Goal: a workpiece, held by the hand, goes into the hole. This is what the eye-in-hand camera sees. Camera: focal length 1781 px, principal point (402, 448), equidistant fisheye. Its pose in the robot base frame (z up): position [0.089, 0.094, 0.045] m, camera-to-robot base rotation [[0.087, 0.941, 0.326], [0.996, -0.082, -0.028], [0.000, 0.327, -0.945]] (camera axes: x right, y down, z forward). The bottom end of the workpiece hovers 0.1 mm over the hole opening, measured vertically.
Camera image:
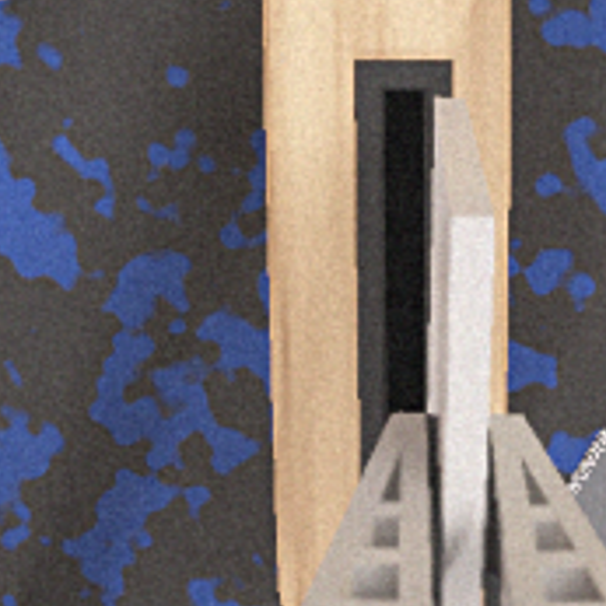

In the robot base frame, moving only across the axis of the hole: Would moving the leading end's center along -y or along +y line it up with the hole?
-y
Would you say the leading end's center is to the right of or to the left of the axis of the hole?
Right
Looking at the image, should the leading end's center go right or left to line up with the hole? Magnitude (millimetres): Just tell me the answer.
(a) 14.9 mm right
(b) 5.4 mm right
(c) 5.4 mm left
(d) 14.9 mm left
c
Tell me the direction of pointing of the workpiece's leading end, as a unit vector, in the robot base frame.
[0.00, 0.00, -1.00]
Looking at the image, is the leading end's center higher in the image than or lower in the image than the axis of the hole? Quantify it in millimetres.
Lower, 0.2 mm
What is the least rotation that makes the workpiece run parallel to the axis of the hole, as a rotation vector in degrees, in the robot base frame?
[0, 0, 0]
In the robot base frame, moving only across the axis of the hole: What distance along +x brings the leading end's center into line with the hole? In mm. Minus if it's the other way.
-0.7
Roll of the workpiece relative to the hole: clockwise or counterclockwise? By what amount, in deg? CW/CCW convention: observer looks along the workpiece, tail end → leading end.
Clockwise, 1.3°
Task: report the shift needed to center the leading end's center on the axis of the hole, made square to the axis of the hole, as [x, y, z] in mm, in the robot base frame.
[-0.7, -5.3, 0.0]
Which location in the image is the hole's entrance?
(404, 312)
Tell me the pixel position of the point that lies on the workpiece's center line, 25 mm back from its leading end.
(449, 366)
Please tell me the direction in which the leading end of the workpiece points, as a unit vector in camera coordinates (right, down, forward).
[0.00, -0.33, 0.94]
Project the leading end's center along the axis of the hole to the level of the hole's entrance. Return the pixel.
(444, 313)
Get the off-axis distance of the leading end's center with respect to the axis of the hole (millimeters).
5.4 mm
